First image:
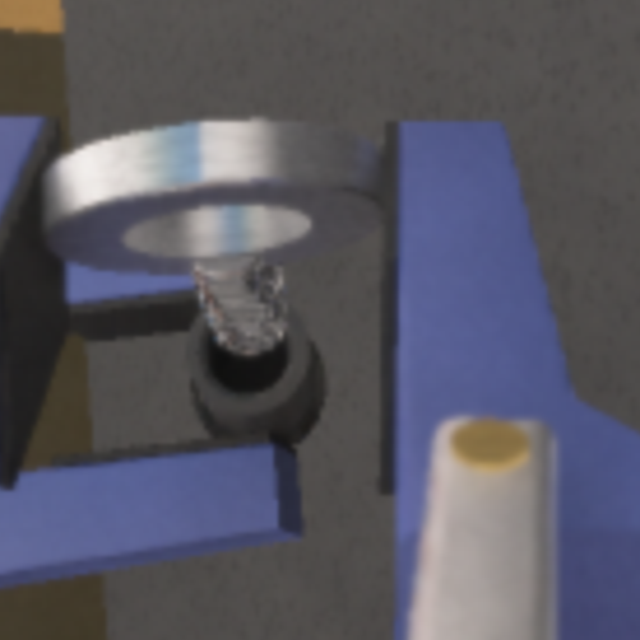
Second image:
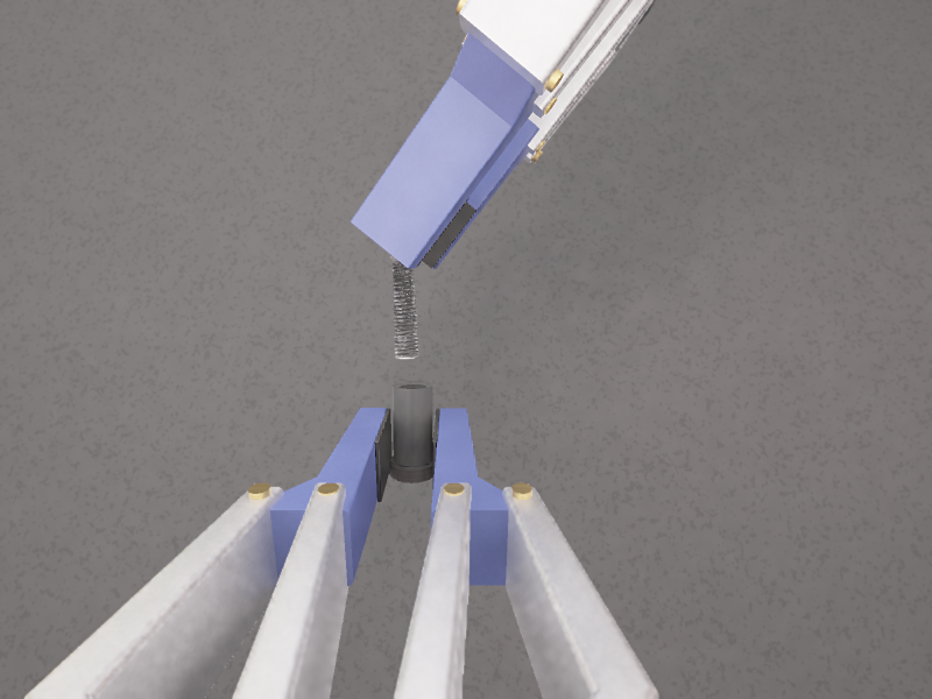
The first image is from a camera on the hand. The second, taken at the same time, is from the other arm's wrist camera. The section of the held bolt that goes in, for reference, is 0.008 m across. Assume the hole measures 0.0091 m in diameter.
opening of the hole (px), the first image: (247, 350)
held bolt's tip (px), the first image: (250, 317)
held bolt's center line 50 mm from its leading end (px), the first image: (209, 182)
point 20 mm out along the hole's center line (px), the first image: (237, 317)
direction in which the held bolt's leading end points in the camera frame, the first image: [0.00, 0.40, 0.92]
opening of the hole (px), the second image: (412, 385)
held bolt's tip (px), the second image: (407, 357)
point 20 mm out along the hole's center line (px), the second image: (412, 324)
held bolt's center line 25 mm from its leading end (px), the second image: (403, 279)
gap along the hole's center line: 9.1 mm
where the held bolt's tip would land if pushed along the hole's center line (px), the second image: (407, 384)
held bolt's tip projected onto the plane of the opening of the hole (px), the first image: (254, 331)
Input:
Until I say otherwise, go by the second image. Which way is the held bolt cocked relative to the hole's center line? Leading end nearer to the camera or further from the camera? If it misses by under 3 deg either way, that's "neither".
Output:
neither
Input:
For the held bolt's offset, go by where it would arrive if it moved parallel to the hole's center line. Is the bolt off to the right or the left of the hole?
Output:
It's off to the left.
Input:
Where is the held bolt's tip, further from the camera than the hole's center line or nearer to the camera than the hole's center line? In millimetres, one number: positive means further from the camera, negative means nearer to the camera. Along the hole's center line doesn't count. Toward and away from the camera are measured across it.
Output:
+1.0
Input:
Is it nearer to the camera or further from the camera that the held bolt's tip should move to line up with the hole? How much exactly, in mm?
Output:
nearer, 1.0 mm
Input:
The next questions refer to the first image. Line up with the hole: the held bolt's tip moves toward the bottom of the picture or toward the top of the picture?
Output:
down
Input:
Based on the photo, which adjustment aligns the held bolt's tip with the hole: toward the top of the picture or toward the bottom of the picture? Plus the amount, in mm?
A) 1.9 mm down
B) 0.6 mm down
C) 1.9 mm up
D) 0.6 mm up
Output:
A
